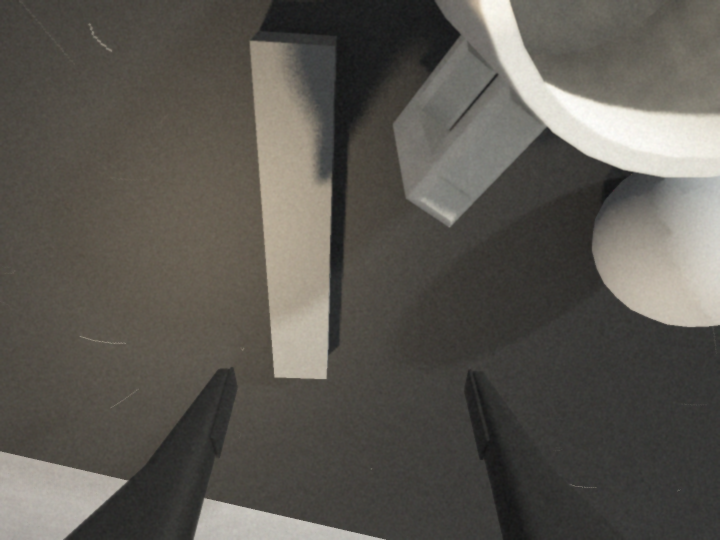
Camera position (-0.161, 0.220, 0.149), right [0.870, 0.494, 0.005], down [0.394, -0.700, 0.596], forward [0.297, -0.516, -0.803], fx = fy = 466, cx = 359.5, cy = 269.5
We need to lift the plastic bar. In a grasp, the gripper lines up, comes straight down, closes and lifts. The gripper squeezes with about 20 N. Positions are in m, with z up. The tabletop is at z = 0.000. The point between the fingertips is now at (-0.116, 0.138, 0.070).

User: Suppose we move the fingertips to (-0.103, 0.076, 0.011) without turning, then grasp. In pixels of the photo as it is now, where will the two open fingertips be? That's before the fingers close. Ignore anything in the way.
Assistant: (241, 364) and (377, 366)

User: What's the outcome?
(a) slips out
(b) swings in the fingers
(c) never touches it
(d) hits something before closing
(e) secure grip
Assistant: e
